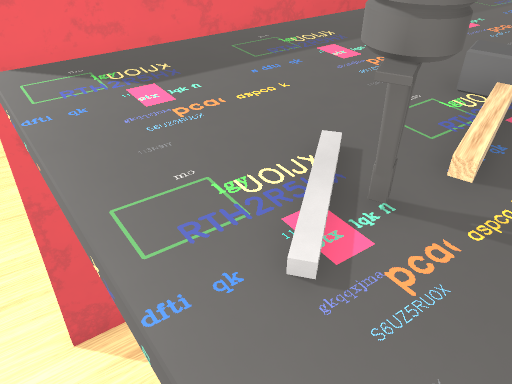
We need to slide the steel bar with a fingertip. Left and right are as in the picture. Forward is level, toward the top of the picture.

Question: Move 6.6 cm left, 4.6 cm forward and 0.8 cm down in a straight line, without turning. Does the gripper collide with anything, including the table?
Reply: Yes
